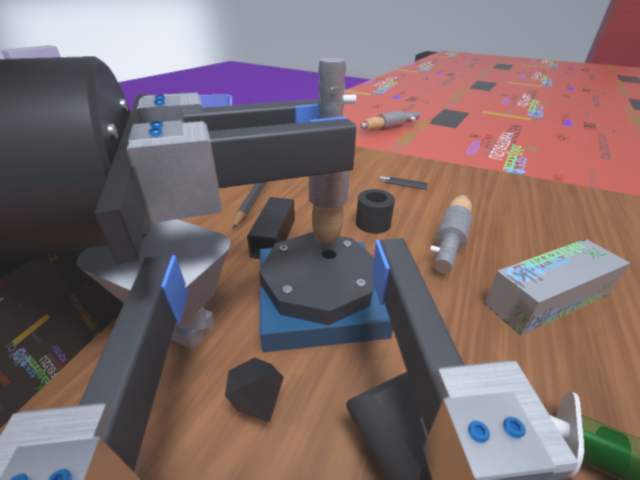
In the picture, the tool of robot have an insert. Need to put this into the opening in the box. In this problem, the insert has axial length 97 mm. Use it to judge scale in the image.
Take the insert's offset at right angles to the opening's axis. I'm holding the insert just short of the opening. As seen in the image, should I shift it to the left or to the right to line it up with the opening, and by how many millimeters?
To the right, 1.6 mm
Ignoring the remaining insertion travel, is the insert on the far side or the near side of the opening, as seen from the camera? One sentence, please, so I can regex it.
It is on the far side.
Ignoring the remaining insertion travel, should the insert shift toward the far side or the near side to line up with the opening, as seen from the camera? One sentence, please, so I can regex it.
It should shift toward the near side.
